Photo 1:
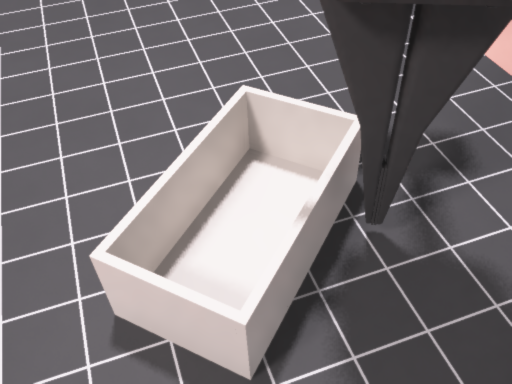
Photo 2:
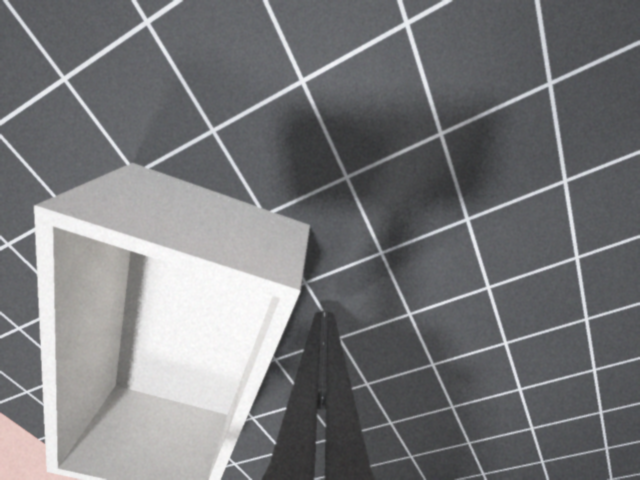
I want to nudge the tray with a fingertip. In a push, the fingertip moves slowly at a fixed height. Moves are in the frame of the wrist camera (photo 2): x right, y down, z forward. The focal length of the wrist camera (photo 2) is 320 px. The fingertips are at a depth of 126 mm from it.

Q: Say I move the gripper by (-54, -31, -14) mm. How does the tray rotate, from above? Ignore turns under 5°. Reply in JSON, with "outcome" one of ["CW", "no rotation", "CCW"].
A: {"outcome": "CCW"}

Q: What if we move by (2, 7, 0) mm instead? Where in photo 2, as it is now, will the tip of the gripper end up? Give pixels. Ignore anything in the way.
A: (329, 336)

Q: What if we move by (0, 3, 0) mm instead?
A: (324, 325)
